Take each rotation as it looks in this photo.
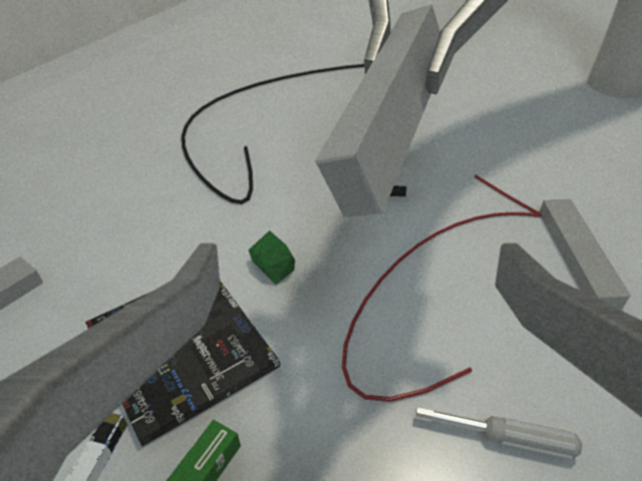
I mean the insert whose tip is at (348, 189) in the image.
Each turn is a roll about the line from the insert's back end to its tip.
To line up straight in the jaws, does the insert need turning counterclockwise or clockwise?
Clockwise
